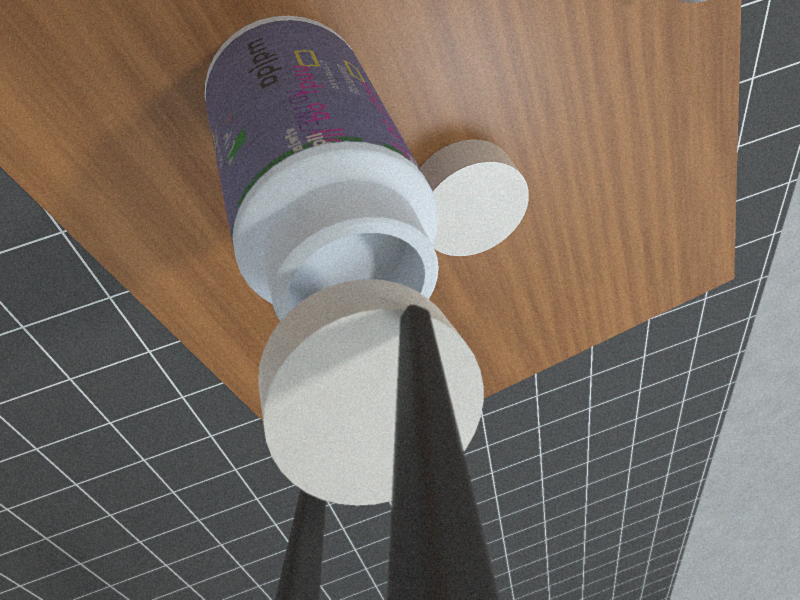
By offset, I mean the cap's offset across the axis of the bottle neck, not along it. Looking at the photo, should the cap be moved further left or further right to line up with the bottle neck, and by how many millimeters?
Further right, 6 mm
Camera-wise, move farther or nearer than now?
Nearer
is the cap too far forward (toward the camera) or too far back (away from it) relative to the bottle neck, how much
too far back, 4 mm
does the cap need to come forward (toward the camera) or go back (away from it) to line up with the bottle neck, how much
forward, 4 mm
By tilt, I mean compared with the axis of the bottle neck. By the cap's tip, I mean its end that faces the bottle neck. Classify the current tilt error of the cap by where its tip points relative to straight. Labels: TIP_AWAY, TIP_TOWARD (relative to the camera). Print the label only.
TIP_AWAY
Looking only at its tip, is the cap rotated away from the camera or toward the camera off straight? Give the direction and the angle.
Away from the camera, 21°
